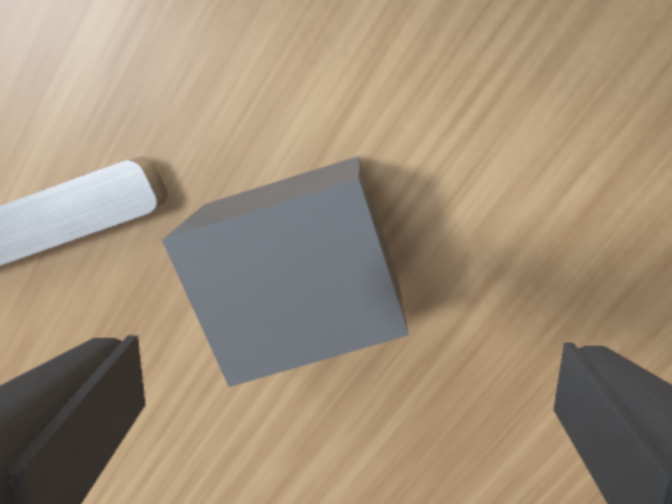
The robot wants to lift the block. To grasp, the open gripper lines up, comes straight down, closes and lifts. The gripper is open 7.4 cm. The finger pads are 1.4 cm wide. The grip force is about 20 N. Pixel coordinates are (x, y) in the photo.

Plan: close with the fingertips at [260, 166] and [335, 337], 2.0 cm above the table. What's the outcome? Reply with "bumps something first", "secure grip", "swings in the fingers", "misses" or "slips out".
secure grip
